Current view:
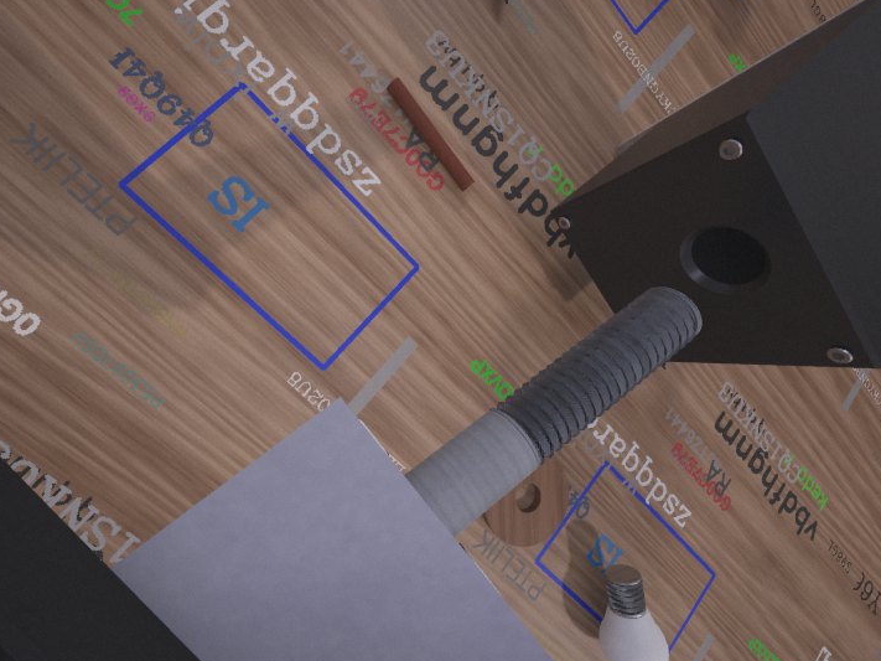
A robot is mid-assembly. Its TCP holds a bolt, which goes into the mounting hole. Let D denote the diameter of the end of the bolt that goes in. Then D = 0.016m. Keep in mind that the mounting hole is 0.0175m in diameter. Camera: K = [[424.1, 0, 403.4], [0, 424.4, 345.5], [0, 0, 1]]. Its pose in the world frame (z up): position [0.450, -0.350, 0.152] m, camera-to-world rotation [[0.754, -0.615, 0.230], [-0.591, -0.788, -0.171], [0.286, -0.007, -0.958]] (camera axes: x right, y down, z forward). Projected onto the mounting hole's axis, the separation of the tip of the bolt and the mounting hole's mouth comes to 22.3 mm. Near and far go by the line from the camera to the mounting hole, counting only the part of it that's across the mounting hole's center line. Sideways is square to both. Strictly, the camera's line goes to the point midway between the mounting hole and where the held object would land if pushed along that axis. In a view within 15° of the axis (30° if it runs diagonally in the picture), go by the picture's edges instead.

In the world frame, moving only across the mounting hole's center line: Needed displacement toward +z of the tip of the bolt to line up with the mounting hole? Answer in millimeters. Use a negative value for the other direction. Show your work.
Move toward the bottom of the picture ≈ -0.2 mm, along [0.00, -0.85, 0.53]
Move further from the camera ≈ 0.1 mm, along [0.00, -0.53, -0.85]
z: -0.2 × 0.53 + 0.1 × -0.85 = -0.2 mm
Final answer: -0.2
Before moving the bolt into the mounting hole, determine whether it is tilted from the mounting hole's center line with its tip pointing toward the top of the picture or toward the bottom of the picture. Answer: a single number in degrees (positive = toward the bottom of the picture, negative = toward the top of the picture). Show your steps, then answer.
Tip at (670, 313)
50 mm back along its center line: (522, 431)
If it were straight, that would be at (533, 448)
The difference has a component of 19.7 px toward the top of the picture
At about 4.82 px/mm, that's 19.7 / 4.82 = 4.1 mm
Its tail end leans asin(4.1 / 50) = 5° that way, so its tip points toward the bottom of the picture
Final answer: 5
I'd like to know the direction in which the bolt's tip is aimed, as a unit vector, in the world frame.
[1.00, -0.09, 0.00]
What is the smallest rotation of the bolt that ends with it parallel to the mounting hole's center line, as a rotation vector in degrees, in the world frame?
[0, 0, 5]
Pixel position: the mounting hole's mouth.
(721, 261)
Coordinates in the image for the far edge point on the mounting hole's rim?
(702, 280)
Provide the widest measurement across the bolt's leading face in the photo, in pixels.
63
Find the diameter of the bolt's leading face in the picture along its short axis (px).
43
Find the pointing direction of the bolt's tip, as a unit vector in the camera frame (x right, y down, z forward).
[0.81, -0.54, 0.24]
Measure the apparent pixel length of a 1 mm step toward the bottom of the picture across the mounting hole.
4.2
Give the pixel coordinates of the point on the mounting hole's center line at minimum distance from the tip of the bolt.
(669, 312)
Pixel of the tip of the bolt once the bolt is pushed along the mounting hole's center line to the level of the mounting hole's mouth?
(722, 261)
